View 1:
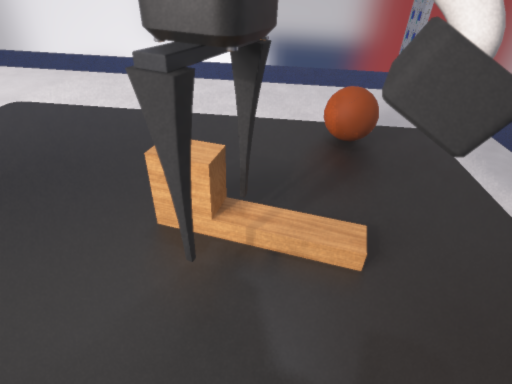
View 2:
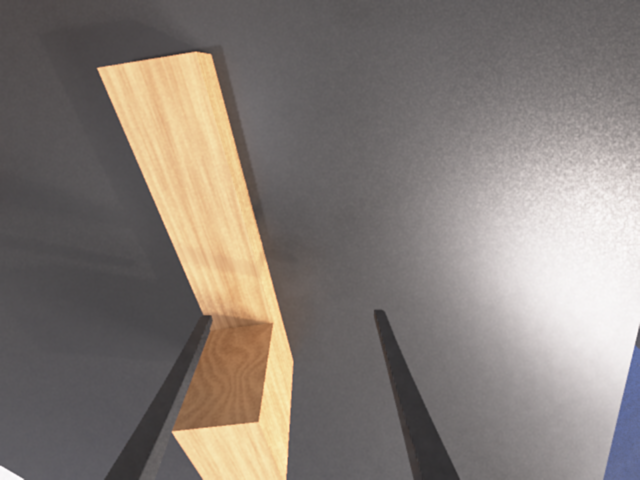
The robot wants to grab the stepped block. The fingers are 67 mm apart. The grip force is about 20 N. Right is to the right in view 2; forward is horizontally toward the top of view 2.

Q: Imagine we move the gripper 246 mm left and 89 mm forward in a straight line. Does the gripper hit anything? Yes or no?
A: Yes
